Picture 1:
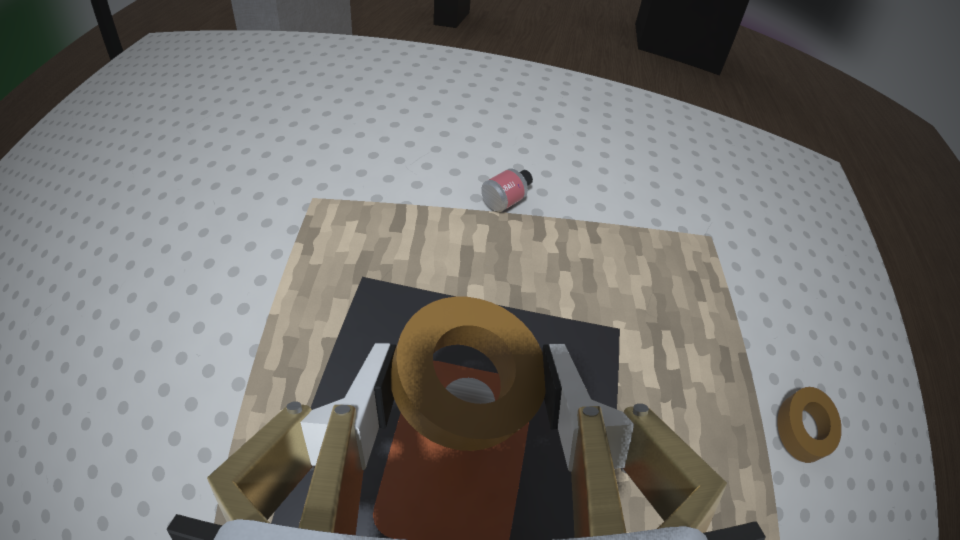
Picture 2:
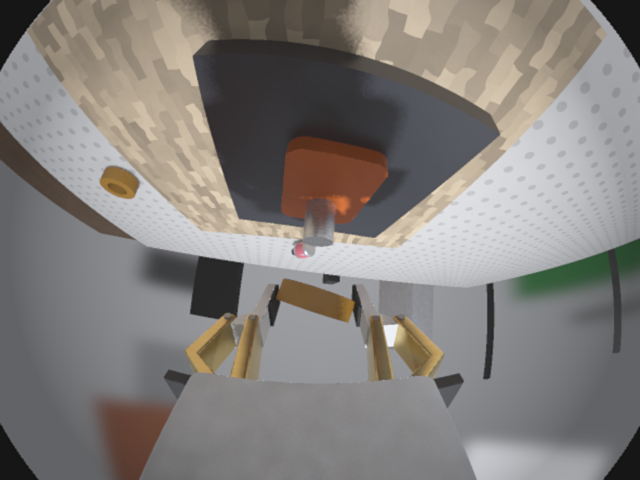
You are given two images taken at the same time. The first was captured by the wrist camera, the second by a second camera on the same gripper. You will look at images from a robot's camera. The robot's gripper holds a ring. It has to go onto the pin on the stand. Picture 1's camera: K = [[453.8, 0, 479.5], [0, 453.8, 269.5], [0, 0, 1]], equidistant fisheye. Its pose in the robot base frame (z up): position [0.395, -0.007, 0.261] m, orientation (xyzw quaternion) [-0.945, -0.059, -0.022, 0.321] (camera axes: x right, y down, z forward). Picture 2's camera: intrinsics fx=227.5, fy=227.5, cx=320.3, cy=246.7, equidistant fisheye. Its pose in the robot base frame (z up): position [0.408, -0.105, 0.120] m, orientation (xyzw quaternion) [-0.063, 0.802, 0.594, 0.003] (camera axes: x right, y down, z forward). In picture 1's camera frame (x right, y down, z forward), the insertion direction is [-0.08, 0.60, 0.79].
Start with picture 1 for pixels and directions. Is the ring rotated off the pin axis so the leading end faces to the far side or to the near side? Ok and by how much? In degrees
near side, 2 degrees
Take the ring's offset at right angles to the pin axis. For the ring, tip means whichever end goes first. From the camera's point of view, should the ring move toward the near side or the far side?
Toward the far side.
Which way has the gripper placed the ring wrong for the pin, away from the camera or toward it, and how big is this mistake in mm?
Toward the camera, 6.5 mm.
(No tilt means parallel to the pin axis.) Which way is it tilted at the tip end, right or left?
left
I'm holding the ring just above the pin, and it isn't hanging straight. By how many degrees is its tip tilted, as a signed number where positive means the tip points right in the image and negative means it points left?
-13°
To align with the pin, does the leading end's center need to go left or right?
right
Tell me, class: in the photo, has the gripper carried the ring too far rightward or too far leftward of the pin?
It has carried it too far leftward.
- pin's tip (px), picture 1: [468, 402]
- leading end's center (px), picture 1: [462, 380]
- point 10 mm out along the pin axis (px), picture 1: [469, 394]
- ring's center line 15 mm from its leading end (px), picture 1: [475, 363]
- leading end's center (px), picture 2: [318, 291]
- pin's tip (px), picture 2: [317, 242]
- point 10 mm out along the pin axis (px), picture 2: [316, 254]
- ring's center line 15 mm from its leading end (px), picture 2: [312, 310]
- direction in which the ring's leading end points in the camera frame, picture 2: [0.31, -0.91, 0.27]
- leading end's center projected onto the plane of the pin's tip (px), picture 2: [322, 239]
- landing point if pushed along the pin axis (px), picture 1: [458, 414]
